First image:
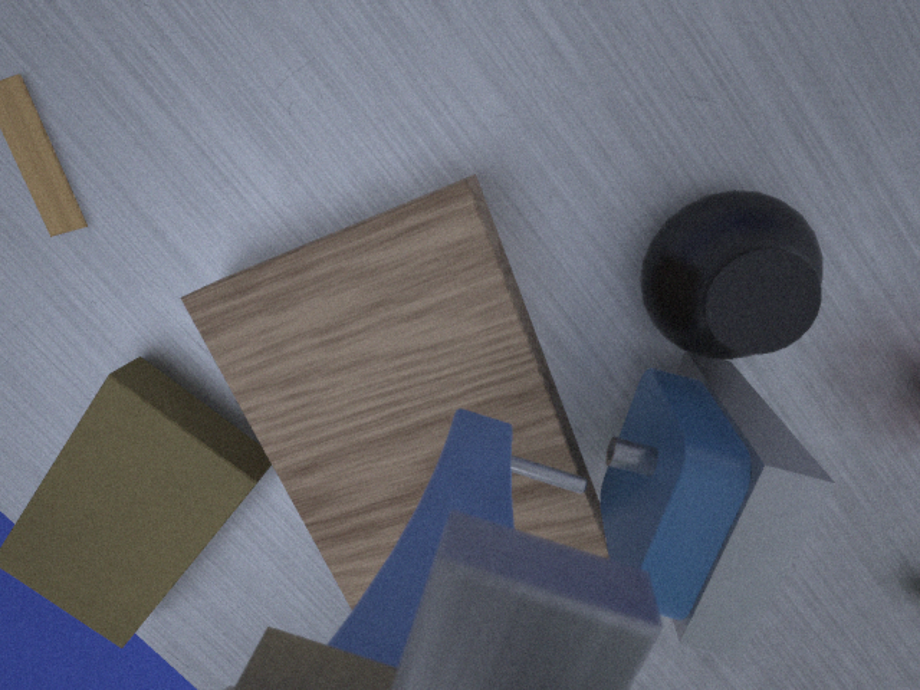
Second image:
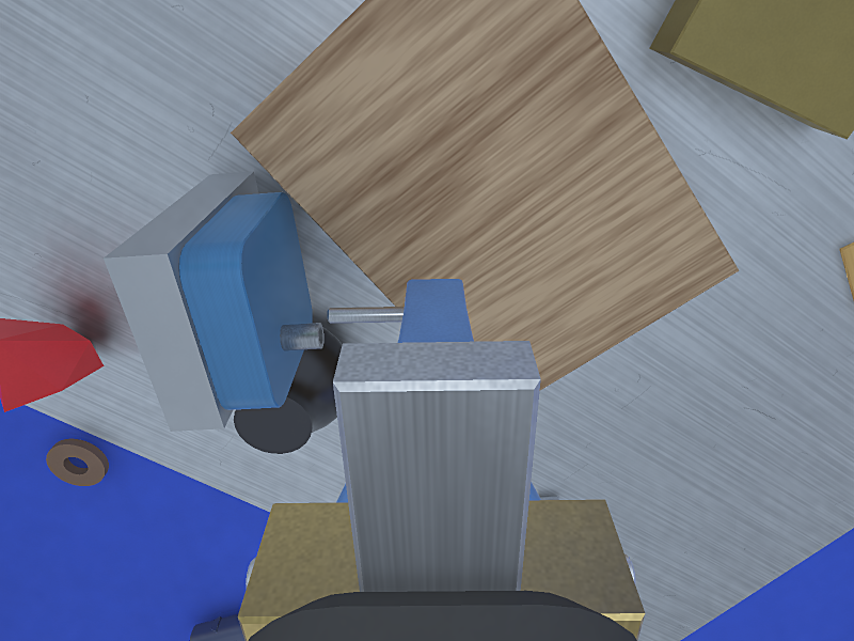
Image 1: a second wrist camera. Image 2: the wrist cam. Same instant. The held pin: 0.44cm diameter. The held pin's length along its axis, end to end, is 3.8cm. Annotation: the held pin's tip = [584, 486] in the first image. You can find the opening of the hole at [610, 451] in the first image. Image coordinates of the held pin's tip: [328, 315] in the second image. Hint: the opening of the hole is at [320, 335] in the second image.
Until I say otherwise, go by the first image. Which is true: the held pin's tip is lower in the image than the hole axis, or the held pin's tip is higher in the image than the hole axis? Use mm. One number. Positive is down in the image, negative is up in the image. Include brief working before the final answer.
Tip at [584, 486], hole at [610, 451]
Gap along the axis ≈ 4.6 mm
Pushed straight in, it lands at [602, 490]
Its miss has a component of 40.8 px down in the image
Scale that way ≈ 3.79 px/mm
Offset = 40.8 / 3.79 = 10.8 mm
So: 10.8
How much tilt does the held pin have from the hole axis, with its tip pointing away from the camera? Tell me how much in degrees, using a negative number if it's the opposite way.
1
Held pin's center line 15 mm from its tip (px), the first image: [530, 469]
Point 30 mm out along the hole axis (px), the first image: [502, 422]
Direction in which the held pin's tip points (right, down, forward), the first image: [0.95, 0.30, -0.02]
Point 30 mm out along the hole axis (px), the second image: [419, 329]
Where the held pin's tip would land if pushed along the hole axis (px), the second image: [312, 316]
